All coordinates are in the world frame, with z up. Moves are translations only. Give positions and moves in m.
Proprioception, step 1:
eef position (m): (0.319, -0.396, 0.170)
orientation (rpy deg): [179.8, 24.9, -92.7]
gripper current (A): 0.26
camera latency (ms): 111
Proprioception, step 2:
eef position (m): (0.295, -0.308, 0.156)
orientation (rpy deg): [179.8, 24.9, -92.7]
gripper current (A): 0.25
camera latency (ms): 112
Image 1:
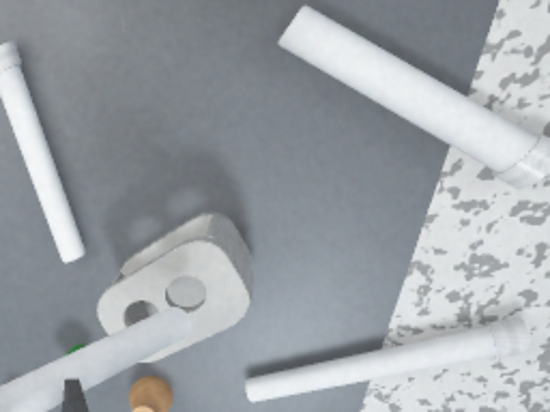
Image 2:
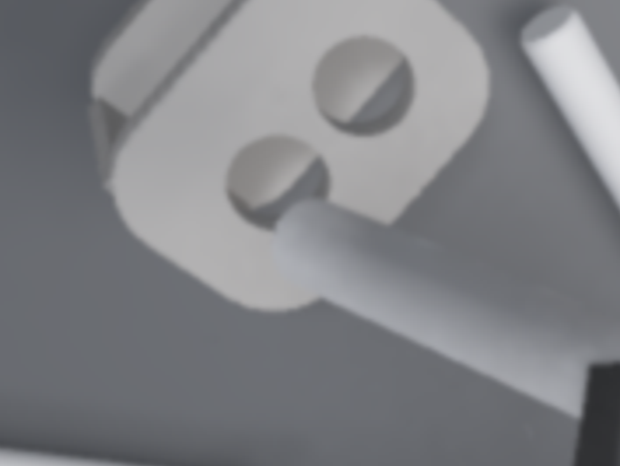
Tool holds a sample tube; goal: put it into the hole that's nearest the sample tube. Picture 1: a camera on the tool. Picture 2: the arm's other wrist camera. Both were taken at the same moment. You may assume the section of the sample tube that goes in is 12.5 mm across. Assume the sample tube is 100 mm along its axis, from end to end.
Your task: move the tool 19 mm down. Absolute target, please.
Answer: (0.295, -0.308, 0.137)
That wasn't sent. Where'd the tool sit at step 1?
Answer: (0.319, -0.396, 0.170)
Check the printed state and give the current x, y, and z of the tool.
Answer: (0.295, -0.308, 0.156)
